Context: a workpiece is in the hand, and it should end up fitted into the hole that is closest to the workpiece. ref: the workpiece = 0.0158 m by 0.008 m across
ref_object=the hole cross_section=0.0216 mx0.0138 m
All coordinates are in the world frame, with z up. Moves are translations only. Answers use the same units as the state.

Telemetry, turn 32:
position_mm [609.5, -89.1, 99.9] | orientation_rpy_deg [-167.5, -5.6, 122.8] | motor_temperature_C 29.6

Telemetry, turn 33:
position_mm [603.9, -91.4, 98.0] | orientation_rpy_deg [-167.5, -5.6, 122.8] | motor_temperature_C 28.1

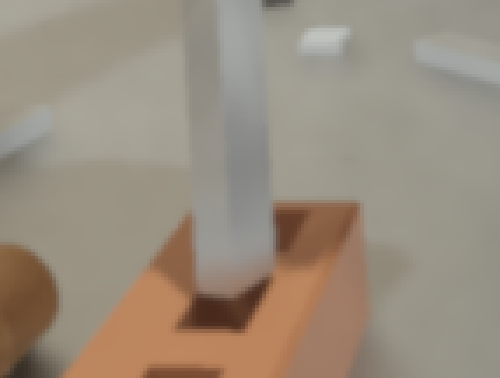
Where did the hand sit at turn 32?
[609.5, -89.1, 99.9]
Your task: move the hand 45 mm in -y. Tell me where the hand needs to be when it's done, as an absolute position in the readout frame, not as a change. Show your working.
Now at [603.9, -91.4, 98.0]
Move by [0.0, -45.0, 0.0]
x: 603.9 + 0.0 = 603.9
y: -91.4 - 45.0 = -136.4
z: 98.0 + 0.0 = 98.0
=> [603.9, -136.4, 98.0]
